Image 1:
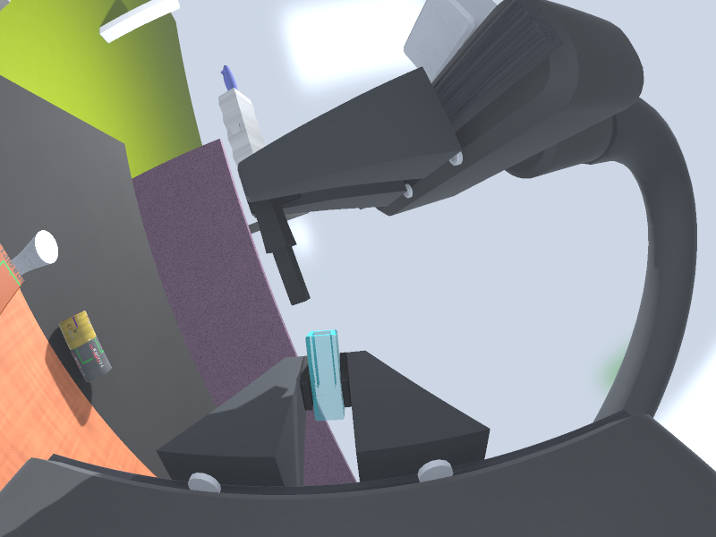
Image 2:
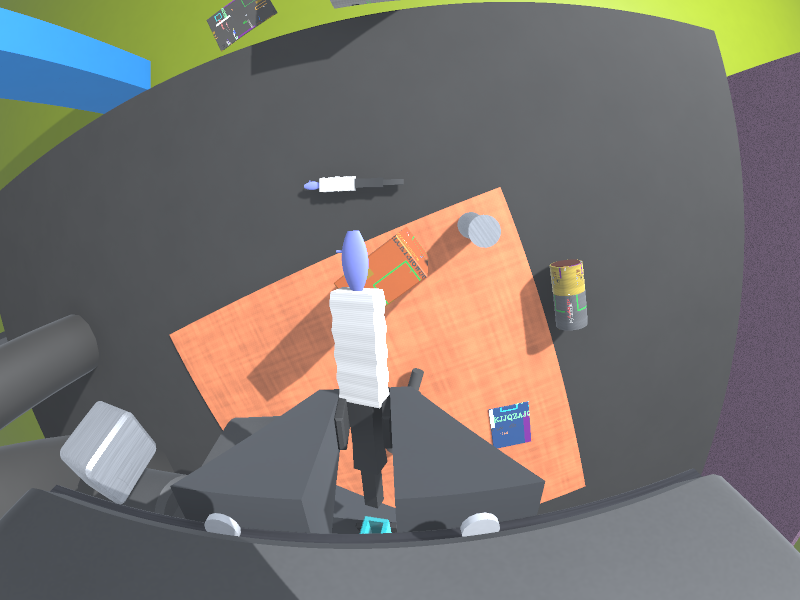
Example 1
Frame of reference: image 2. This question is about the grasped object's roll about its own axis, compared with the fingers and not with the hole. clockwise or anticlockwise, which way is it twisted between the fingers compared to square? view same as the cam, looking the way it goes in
clockwise
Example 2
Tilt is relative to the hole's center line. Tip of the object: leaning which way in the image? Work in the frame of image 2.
Left
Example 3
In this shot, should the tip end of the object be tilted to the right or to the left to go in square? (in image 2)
It should be tilted to the right.
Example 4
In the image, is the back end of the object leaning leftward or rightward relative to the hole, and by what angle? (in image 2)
Rightward, 5°
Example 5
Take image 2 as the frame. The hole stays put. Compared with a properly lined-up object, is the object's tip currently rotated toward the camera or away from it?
The tip is rotated 14° toward the camera.
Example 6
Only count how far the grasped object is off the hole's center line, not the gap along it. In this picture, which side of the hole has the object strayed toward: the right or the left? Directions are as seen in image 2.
It has strayed toward the right.
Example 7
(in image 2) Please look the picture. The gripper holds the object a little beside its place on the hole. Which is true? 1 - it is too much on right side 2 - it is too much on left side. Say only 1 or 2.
1
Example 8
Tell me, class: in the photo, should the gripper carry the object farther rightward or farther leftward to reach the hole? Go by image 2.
It should carry it farther leftward.
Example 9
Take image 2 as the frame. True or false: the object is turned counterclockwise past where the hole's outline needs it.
False
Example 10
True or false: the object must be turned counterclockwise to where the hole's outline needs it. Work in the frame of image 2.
True
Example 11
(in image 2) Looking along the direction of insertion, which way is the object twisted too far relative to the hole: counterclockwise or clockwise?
clockwise
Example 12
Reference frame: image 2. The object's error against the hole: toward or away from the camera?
Away
